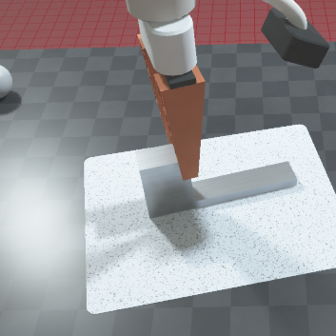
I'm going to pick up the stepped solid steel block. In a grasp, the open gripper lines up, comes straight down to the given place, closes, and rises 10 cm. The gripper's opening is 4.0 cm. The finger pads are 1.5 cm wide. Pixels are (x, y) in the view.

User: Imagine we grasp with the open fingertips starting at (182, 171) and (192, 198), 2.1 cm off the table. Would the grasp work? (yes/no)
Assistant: yes
